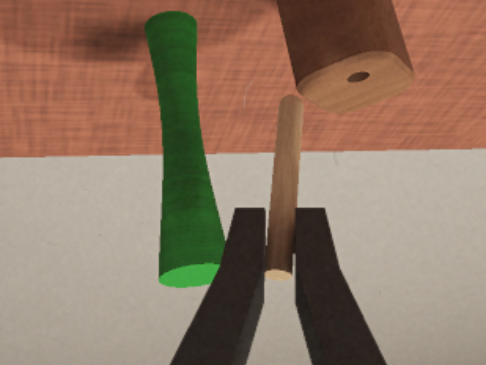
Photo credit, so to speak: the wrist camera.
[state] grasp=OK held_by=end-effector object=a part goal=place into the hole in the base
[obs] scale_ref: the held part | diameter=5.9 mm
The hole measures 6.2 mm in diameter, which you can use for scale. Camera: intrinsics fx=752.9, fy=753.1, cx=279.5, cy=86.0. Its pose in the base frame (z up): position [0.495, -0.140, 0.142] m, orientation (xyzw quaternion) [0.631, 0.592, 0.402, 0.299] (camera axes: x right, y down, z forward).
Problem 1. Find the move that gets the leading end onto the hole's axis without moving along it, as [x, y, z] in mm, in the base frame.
[16.9, 21.2, -2.2]
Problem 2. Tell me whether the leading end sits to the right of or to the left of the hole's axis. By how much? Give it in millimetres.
Left, 17.4 mm
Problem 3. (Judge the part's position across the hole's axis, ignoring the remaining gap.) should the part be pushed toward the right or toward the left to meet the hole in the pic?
toward the right
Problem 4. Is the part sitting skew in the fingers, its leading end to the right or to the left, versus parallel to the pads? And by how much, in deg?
Right, 4 degrees
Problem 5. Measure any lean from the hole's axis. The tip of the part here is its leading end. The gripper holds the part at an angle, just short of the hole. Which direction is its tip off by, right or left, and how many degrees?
Right, 14 degrees
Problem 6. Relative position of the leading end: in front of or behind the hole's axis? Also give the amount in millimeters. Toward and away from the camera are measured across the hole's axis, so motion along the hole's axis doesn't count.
In front, 20.9 mm
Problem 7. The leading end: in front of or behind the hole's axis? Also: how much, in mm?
In front, 20.9 mm
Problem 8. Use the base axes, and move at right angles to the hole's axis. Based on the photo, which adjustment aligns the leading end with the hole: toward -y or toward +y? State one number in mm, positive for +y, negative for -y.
+21.2
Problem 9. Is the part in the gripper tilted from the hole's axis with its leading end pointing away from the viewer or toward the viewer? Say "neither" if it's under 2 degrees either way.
Away
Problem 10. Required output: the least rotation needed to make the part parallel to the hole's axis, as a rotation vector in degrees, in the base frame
[-16, 8, 1]
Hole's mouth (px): [358, 77]
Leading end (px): [291, 96]
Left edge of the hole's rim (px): [347, 80]
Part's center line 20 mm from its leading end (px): [286, 170]
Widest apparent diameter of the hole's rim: 23 px
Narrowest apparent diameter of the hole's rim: 9 px
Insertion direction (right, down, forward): [-0.19, -0.88, 0.43]
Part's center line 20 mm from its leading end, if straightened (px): [309, 174]
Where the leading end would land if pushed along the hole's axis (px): [283, 59]
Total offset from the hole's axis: 27.2 mm
